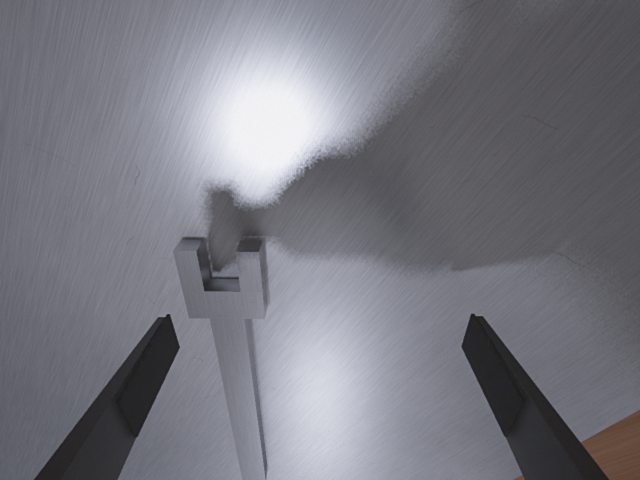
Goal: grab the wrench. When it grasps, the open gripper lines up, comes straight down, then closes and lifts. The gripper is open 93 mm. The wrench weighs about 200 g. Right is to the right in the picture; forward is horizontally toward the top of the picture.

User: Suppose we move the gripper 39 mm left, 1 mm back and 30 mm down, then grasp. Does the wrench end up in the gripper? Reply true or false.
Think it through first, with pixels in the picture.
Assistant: Open fingertips: (106, 277) and (338, 276)
Their height above the table: 6 mm
Way in: clear.
The fingers overlap it by 3 mm from their tips.
Width at the pads: 32 mm
Once gripped, the pads press on it head-on.
Weight: about 200 g
Center of mass: (240, 381), 64 mm horizontally from the middle of where it's gripped
The pads can hold that.
Answer: true

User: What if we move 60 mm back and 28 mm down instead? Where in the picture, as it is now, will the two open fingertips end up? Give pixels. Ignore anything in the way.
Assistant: (224, 378) and (416, 377)

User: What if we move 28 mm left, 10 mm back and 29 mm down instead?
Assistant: (138, 298) and (364, 297)

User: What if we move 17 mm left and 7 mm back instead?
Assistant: (128, 346) and (409, 345)

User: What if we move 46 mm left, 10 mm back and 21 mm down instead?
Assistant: (84, 310) and (322, 309)

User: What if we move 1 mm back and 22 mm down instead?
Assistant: (197, 290) and (442, 289)

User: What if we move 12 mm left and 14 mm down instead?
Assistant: (157, 302) and (418, 302)

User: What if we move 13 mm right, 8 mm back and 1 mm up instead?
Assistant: (219, 351) and (502, 350)
